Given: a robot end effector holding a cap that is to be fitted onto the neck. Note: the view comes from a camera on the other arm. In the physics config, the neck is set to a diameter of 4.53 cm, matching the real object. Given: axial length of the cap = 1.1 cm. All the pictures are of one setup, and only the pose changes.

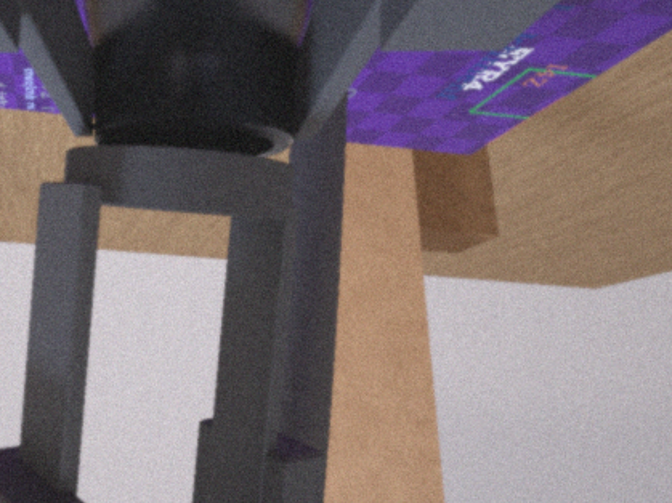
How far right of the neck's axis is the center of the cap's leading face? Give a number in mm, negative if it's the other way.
-2.9
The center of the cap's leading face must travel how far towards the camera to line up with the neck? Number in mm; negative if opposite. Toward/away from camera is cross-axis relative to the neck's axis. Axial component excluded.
-2.5
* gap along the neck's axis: 3.6 mm

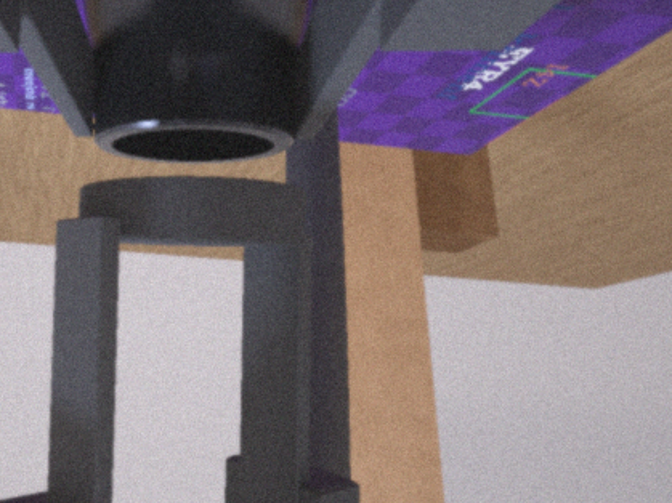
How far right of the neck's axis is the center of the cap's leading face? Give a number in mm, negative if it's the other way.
0.0
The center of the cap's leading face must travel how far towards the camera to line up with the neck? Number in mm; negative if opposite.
0.0
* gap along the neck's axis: 10.5 mm

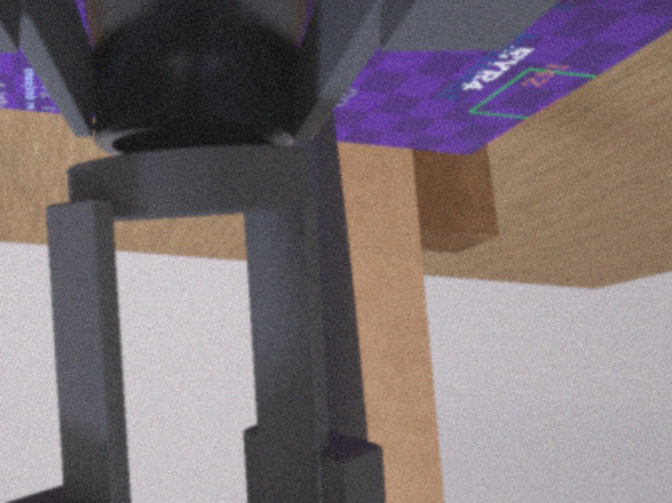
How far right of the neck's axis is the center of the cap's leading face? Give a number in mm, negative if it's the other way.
-1.6
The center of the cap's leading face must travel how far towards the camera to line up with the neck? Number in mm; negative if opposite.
-8.0
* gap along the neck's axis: 5.1 mm

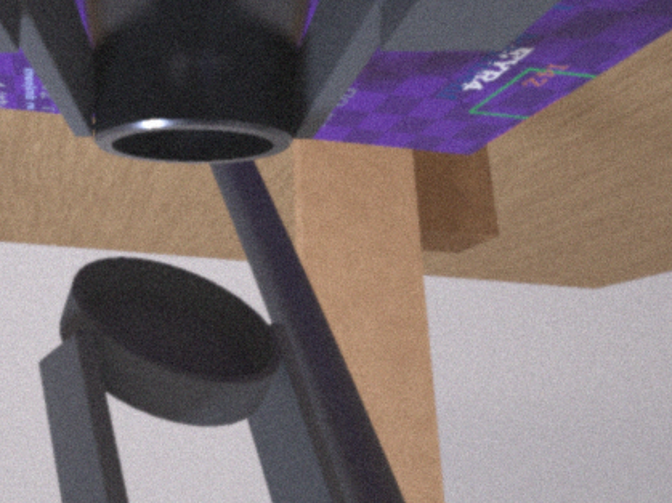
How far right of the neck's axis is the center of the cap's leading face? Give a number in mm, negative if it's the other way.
-2.2
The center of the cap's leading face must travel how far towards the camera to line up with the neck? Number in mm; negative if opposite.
2.7
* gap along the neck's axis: 38.0 mm

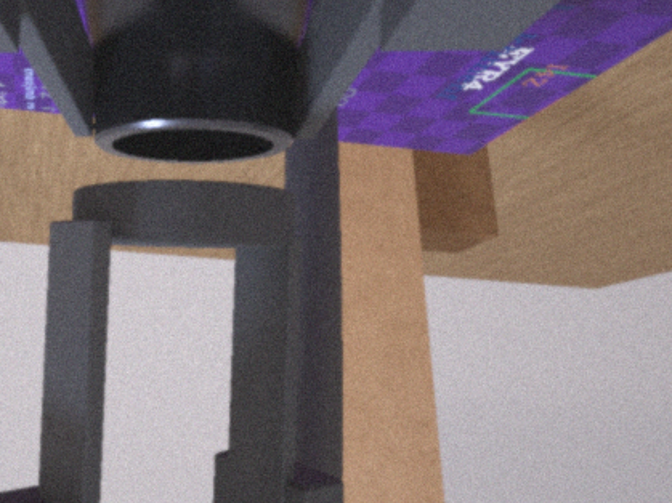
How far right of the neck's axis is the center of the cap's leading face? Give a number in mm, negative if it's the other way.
-1.9
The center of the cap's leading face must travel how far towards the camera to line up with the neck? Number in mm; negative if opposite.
2.4
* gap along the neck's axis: 10.9 mm

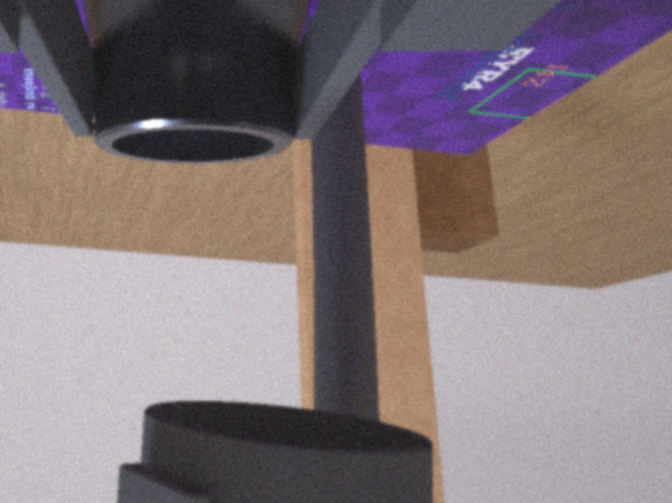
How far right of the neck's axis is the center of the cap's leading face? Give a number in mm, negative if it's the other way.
19.1
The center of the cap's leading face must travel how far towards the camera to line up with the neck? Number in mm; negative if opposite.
-20.9
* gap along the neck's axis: 56.1 mm

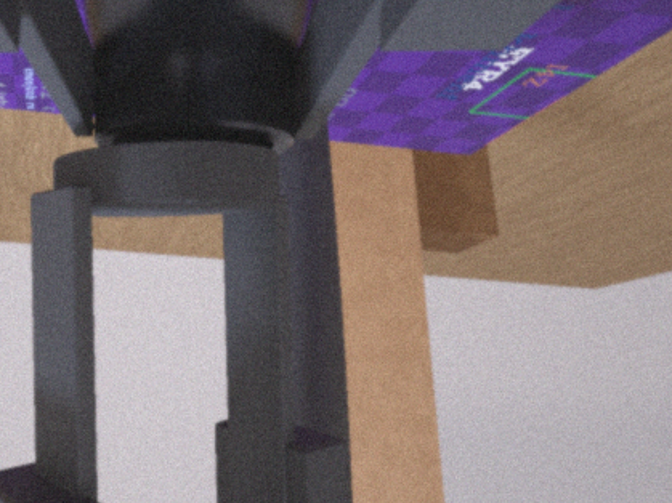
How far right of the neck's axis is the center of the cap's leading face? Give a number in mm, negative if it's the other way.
-6.2
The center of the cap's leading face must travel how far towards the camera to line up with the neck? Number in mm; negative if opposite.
-0.6
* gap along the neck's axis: 3.4 mm

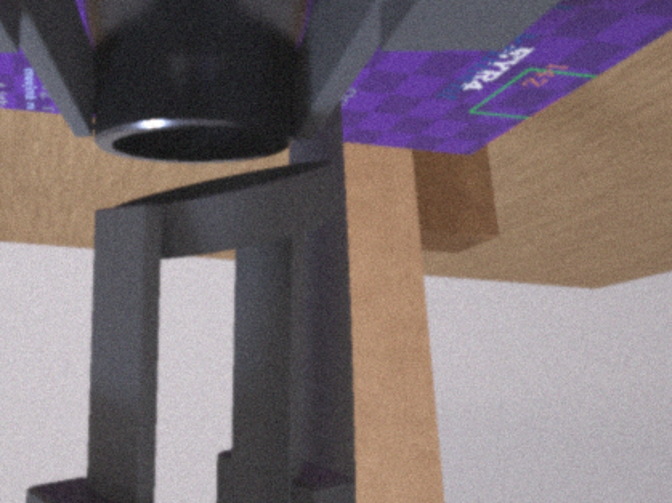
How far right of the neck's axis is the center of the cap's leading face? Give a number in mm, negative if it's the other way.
6.4
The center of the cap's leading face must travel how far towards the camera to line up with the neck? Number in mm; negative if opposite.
2.1
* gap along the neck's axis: 8.2 mm
